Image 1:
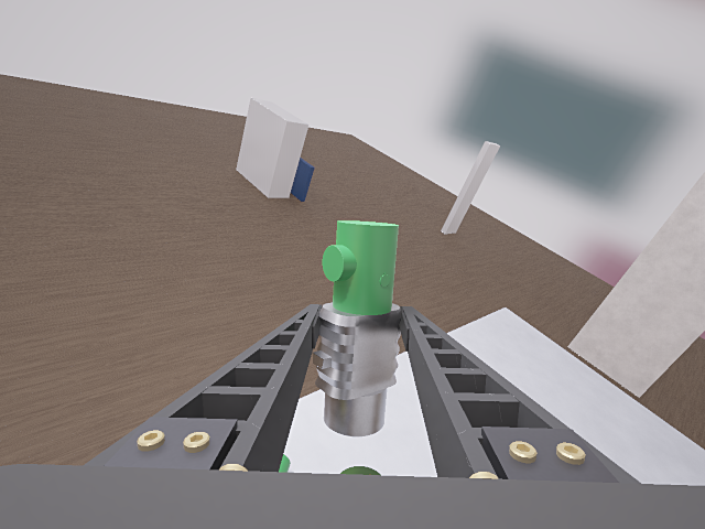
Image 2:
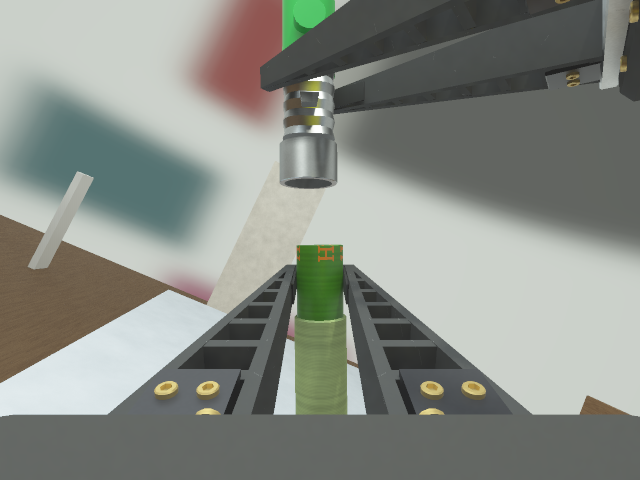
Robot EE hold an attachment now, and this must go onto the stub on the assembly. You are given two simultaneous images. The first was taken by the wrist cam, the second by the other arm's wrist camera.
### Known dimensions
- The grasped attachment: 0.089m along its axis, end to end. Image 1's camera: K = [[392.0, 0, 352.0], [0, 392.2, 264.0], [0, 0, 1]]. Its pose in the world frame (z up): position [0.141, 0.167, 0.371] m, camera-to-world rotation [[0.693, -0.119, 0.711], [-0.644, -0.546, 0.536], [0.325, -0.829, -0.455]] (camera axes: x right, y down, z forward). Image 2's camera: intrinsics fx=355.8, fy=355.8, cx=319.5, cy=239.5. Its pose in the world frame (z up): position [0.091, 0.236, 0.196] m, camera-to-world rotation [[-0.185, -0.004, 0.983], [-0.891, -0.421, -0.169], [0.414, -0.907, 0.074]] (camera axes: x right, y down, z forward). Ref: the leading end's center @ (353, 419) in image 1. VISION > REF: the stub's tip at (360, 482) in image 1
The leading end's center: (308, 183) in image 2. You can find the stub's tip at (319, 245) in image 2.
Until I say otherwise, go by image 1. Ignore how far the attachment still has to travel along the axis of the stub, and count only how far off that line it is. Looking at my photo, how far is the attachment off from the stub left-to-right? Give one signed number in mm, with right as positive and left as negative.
-3.5 mm
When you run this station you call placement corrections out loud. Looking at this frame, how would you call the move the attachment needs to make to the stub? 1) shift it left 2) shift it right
2
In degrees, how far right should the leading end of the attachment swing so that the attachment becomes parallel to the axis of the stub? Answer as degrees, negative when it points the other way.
+3
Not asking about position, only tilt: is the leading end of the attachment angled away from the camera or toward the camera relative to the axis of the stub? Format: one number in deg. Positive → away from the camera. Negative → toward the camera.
-1
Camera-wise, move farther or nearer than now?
Nearer
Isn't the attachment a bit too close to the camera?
No
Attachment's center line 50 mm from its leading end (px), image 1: (361, 313)
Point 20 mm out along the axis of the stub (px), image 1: (361, 443)
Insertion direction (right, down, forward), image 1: [-0.01, 0.98, 0.18]
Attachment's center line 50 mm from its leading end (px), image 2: (308, 82)
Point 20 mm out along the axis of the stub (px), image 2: (319, 203)
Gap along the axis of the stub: 29.6 mm
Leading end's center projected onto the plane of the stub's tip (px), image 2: (309, 245)
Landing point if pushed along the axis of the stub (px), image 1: (352, 476)
